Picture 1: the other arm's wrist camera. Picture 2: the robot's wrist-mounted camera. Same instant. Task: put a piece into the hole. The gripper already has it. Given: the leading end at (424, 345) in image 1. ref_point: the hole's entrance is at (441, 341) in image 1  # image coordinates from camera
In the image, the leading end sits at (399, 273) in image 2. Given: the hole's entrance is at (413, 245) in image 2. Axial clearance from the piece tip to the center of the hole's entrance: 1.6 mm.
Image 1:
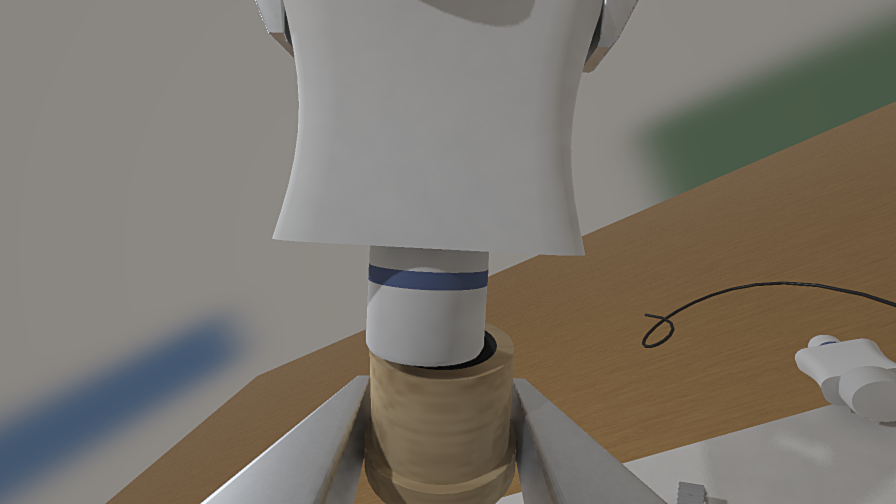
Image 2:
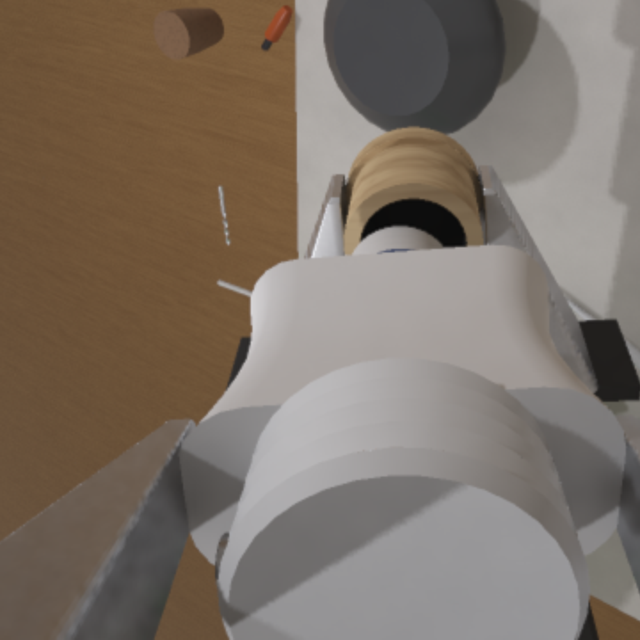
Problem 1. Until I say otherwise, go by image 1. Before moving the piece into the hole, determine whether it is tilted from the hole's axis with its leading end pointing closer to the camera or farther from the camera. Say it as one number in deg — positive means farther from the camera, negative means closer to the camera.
-8
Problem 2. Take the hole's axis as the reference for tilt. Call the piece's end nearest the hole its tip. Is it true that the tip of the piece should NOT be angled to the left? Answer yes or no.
yes
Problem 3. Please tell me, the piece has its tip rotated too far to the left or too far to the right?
Too far to the left.
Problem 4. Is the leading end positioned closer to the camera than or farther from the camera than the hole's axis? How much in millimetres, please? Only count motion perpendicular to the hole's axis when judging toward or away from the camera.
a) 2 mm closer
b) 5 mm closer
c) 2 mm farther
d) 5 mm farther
b
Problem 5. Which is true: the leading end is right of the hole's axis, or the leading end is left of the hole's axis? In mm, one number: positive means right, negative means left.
-3
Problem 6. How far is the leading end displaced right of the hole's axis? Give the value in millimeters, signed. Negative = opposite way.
-3
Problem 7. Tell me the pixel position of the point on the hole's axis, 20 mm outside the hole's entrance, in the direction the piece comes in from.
(443, 236)
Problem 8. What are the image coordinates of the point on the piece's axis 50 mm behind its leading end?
(440, 50)
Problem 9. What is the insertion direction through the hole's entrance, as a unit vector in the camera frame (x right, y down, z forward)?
[-0.02, 0.98, 0.19]
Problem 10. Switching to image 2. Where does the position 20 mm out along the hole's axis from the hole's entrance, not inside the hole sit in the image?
(413, 311)
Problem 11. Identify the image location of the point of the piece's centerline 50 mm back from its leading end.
(401, 459)
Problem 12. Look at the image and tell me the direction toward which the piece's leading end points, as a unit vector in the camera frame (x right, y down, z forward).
[0.00, -0.30, 0.95]
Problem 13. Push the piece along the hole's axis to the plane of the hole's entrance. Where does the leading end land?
(400, 268)
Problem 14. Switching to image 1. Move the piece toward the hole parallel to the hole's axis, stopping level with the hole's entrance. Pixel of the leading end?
(424, 354)
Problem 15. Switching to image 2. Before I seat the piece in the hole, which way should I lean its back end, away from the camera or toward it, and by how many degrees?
Away from the camera, by 9 degrees.
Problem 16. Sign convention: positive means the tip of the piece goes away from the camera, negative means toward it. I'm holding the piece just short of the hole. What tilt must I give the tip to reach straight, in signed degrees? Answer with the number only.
-9
